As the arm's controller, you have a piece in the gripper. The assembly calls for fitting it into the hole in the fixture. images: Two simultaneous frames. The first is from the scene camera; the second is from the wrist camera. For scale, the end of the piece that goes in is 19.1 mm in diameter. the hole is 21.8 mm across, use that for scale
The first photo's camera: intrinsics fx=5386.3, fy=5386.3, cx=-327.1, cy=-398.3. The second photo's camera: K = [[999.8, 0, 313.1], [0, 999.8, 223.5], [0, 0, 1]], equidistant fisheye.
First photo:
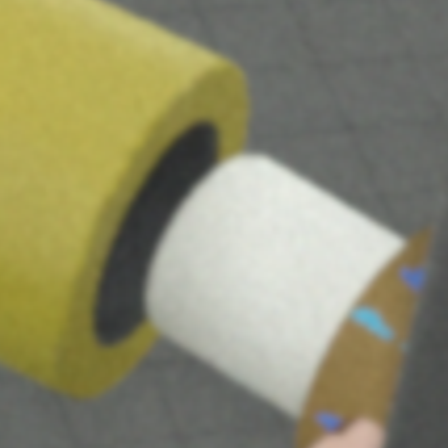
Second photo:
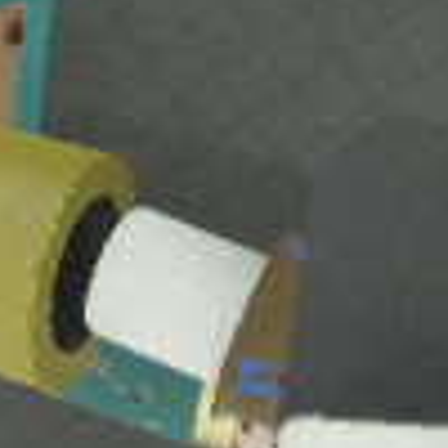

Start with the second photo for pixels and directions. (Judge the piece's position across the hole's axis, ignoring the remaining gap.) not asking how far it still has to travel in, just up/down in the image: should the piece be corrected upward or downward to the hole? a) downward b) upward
a

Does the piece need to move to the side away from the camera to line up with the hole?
Yes

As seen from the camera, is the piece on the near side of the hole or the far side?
near

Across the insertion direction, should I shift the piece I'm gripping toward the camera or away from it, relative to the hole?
I should shift it away from the camera.

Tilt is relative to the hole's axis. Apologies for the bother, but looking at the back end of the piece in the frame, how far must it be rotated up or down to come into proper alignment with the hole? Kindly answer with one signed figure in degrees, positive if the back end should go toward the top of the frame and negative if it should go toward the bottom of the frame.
+7°

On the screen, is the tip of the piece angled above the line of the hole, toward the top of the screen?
Yes

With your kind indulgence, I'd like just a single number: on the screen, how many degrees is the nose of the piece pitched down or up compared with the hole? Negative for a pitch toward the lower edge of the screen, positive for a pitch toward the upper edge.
+7°

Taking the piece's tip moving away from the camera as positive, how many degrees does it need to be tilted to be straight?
3°

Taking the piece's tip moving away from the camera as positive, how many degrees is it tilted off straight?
-3°
